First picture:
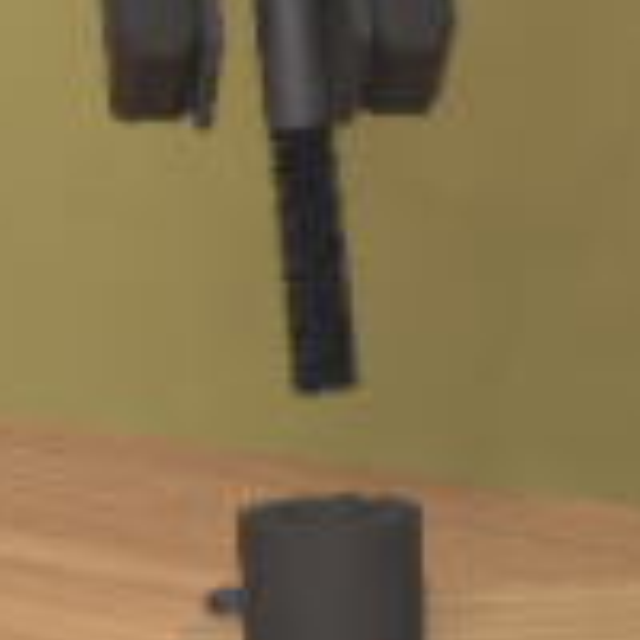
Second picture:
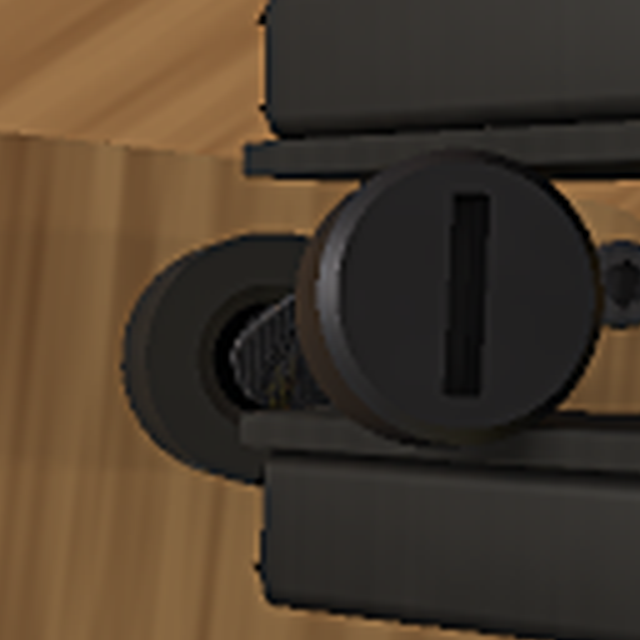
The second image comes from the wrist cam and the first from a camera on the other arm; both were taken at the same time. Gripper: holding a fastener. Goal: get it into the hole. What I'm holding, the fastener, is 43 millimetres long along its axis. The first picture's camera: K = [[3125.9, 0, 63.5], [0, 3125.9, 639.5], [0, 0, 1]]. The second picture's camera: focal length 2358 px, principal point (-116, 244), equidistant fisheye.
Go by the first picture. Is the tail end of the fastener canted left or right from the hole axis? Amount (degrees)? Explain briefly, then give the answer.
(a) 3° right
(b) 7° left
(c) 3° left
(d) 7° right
Tip at (325, 389)
30 mm back along its center line: (291, 19)
If it were straight, that would be at (310, 17)
The difference has a component of 19.3 px left
At about 12.55 px/mm, that's 19.3 / 12.55 = 1.5 mm
Its tail end leans asin(1.5 / 30) = 3° that way, so its tip points right
Answer: c
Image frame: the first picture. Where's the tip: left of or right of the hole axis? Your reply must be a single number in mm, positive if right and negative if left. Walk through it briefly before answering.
Tip at (325, 389), hole at (328, 511)
Gap along the axis ≈ 10.5 mm
Pushed straight in, it lands at (331, 514)
Its miss has a component of 2.3 px right
Scale that way ≈ 12.07 px/mm
Offset = 2.3 / 12.07 = 0.2 mm
Answer: 0.2
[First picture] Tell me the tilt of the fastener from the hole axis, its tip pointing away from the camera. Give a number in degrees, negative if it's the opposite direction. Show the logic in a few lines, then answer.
If it were straight, the fastener would be seen about 81° from end-on
It's seen about 80° from end-on
Its tail end leans 81 - 80 = 1° towards the camera, so its tip points away from the camera
Answer: 1
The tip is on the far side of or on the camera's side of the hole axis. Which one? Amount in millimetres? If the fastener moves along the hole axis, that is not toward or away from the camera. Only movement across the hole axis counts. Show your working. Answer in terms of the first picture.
Tip at (325, 389), hole at (328, 511)
Gap along the axis ≈ 10.5 mm
Pushed straight in, it lands at (331, 514)
Its miss has a component of 2.6 px towards the camera
Scale that way ≈ 2.29 px/mm
Offset = 2.6 / 2.29 = 1.1 mm
Answer: 1.1 mm to the camera's side
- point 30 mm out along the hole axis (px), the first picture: (313, 149)
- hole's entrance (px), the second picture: (272, 359)
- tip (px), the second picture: (283, 358)
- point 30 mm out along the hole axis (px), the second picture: (377, 356)
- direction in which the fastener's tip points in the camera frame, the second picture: [0.00, 0.10, 0.99]
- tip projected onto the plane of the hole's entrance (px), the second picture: (253, 359)
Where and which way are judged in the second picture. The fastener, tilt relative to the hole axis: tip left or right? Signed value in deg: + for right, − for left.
0
